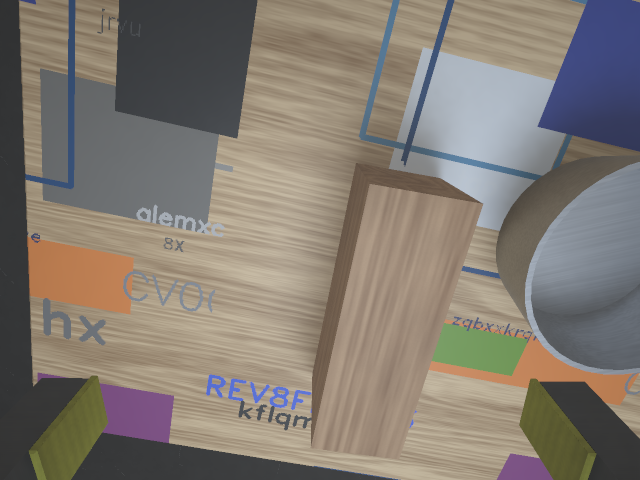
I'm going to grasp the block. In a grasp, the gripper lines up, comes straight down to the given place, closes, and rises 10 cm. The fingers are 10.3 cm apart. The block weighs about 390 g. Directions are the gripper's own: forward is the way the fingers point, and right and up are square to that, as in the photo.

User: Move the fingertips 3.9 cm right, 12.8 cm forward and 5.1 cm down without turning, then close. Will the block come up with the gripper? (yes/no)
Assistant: yes

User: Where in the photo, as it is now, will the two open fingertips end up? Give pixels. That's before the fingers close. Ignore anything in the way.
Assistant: (295, 313) and (463, 314)

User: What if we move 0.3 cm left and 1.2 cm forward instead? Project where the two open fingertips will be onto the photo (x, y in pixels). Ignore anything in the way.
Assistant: (117, 367) and (492, 370)

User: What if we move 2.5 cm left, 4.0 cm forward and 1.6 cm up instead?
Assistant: (85, 271) and (397, 274)
